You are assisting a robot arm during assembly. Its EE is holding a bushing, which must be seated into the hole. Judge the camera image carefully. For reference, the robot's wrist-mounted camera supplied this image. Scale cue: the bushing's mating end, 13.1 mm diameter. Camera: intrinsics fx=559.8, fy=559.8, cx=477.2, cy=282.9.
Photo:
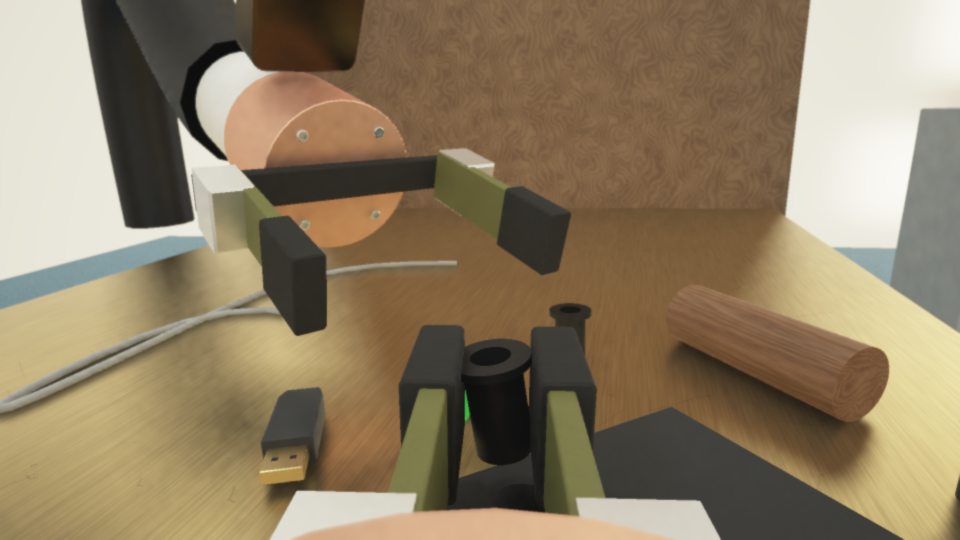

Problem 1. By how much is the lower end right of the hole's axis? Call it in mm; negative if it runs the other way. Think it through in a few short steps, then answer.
Lower end at [504, 447], hole at [522, 502]
Gap along the axis ≈ 10.0 mm
Pushed straight in, it lands at [505, 485]
Its miss has a component of 15.9 px left
Scale that way ≈ 4.44 px/mm
Offset = 15.9 / 4.44 = 3.6 mm
Answer: -3.6
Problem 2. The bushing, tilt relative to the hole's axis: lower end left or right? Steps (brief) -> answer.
Lower end at [504, 447]
20 mm back along its center line: [492, 368]
If it were straight, that would be at [502, 366]
The difference has a component of 10.2 px left
At about 4.63 px/mm, that's 10.2 / 4.63 = 2.2 mm
Its top leans asin(2.2 / 20) = 6° that way, so its lower end points right
Answer: right
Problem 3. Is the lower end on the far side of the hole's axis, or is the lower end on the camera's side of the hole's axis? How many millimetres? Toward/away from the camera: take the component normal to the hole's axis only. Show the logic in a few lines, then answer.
Lower end at [504, 447], hole at [522, 502]
Gap along the axis ≈ 10.0 mm
Pushed straight in, it lands at [505, 485]
Its miss has a component of 17.7 px away from the camera
Scale that way ≈ 2.85 px/mm
Offset = 17.7 / 2.85 = 6.2 mm
Answer: far side, 6.2 mm
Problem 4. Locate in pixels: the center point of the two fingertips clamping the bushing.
[497, 377]
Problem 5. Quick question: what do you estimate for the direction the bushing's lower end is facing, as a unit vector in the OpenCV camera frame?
[0.15, 0.94, 0.30]
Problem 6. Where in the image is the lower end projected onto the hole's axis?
[521, 463]
